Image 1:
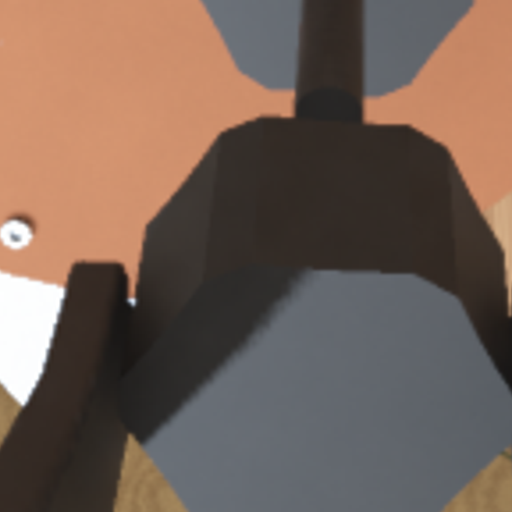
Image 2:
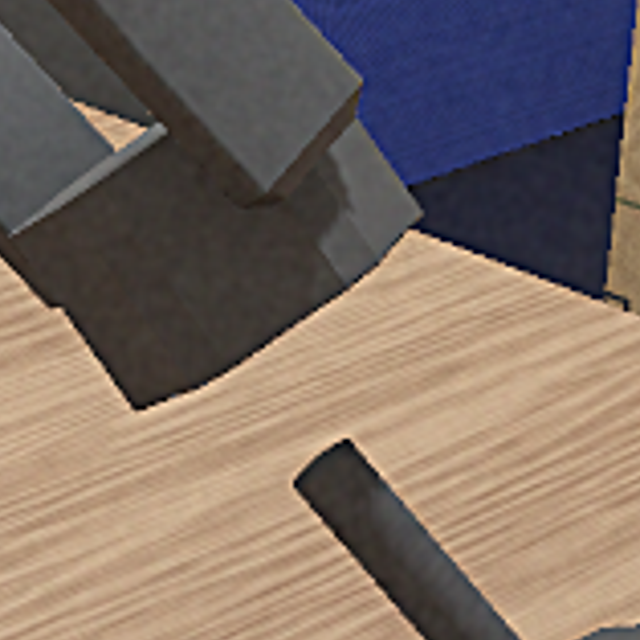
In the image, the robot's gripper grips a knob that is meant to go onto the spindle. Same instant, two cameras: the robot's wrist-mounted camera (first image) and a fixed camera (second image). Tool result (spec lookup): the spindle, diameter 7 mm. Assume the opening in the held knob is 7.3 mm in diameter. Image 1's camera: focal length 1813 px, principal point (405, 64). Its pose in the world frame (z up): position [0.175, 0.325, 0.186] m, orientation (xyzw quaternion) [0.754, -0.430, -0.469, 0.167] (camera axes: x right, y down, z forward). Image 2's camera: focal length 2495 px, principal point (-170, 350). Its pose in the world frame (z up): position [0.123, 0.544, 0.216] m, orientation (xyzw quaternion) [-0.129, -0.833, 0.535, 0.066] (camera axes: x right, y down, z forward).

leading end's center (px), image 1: (324, 253)
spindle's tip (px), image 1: (328, 119)
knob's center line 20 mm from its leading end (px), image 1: (319, 405)
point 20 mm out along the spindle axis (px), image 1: (325, 227)
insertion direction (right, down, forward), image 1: [-0.02, -0.45, 0.89]
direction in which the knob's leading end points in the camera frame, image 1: [-0.02, -0.54, 0.84]
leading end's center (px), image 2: (276, 312)
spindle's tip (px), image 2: (321, 463)
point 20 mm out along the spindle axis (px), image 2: (185, 305)
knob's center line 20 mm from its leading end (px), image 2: (156, 141)
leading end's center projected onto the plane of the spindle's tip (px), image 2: (364, 415)
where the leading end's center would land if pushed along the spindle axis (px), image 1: (326, 182)
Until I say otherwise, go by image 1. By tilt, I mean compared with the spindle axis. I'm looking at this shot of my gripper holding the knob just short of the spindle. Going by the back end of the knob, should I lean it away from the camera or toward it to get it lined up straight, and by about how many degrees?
Toward the camera, 6°
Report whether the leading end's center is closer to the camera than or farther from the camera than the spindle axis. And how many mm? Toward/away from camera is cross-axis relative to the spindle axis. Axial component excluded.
farther, 7.1 mm
